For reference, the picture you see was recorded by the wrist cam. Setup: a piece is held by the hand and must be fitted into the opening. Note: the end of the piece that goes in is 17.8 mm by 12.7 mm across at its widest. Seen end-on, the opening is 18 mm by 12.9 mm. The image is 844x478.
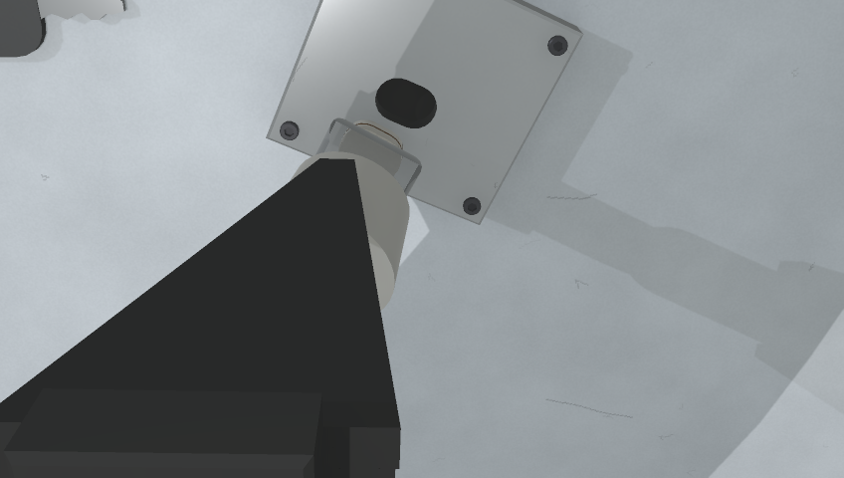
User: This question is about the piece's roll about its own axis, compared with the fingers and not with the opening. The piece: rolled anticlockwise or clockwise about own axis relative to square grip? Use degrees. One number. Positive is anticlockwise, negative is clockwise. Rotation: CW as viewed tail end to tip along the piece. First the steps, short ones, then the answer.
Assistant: Across its tip, its midline runs from [348, 130] to [399, 157]
Square in the fingers, that would run from [345, 142] to [403, 146]
So it's rolled about 26° clockwise
Answer: -26
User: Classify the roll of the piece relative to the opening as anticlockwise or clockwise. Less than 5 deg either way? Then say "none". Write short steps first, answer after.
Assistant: Across its tip, its midline runs from [348, 130] to [399, 157]
Matched to the opening, that would run from [347, 132] to [400, 156]
So it's rolled about 3° clockwise
Answer: none
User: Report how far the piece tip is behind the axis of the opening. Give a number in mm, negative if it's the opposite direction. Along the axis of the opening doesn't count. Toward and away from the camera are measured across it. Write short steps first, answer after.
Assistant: Tip at [374, 144], opening at [406, 103]
Gap along the axis ≈ 2.6 mm
Pushed straight in, it lands at [374, 141]
Its miss has a component of 38.9 px away from the viewer
Scale that way ≈ 3.31 px/mm
Offset = 38.9 / 3.31 = 11.8 mm
Answer: 11.8
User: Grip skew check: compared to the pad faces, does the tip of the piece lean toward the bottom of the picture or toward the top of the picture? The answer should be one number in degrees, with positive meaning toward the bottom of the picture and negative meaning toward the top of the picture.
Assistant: 4
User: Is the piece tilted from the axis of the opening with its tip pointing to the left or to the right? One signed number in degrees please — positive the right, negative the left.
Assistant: 5
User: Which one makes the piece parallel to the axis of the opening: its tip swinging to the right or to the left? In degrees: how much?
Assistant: 5 deg left
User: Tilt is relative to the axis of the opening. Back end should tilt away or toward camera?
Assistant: away
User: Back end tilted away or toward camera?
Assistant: toward
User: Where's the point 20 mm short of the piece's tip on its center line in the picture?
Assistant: [365, 166]
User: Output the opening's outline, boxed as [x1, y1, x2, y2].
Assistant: [375, 78, 436, 128]
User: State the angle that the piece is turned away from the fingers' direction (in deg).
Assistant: 6
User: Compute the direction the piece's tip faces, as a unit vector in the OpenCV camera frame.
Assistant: [0.07, -0.39, 0.92]
